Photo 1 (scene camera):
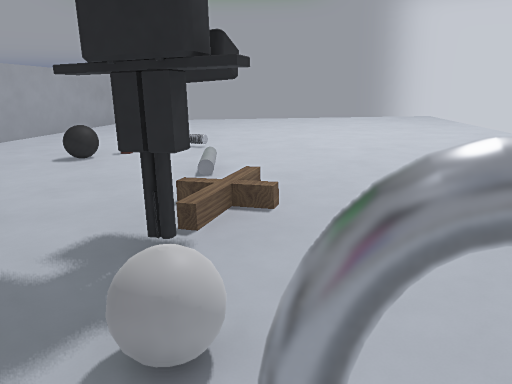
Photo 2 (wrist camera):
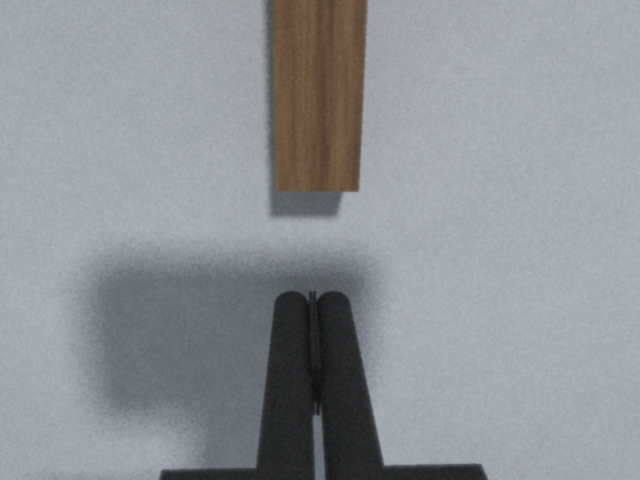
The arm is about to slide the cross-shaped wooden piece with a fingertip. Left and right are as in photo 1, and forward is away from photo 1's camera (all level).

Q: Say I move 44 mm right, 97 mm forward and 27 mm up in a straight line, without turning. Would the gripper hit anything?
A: Yes.
